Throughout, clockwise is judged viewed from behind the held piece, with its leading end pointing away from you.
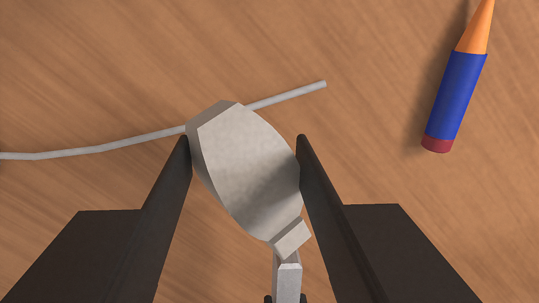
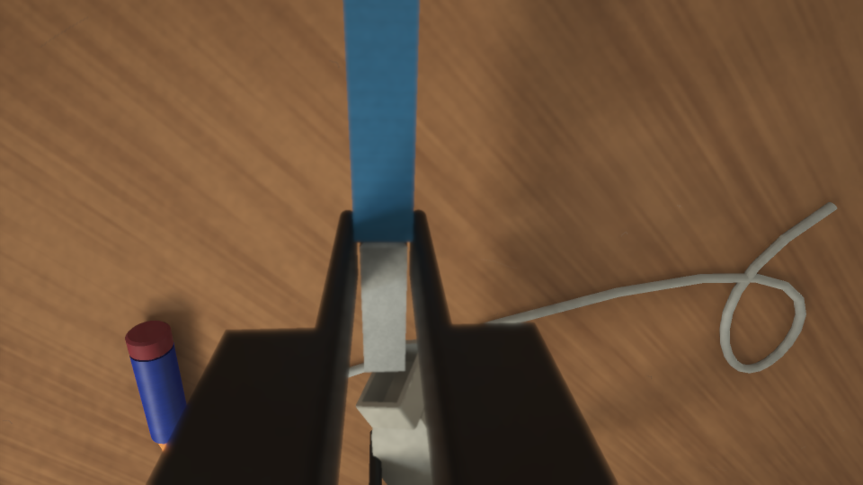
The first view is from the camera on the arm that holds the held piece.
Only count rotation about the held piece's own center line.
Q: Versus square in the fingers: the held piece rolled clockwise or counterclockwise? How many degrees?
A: 26° counterclockwise
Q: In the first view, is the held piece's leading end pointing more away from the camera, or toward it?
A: Away
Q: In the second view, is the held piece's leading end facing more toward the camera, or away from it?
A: Toward
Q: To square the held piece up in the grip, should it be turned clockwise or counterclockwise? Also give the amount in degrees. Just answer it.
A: 26° clockwise
